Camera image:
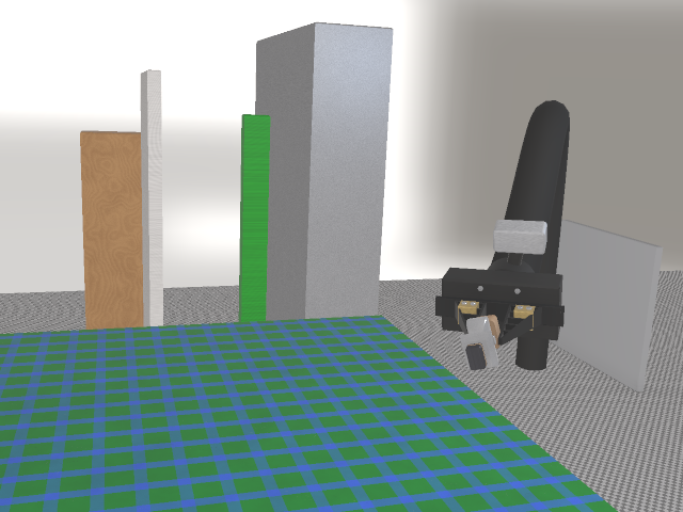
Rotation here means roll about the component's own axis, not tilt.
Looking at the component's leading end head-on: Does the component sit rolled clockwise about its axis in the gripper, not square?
no
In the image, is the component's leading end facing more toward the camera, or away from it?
toward
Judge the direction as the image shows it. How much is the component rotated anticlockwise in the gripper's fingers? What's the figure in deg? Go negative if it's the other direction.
14
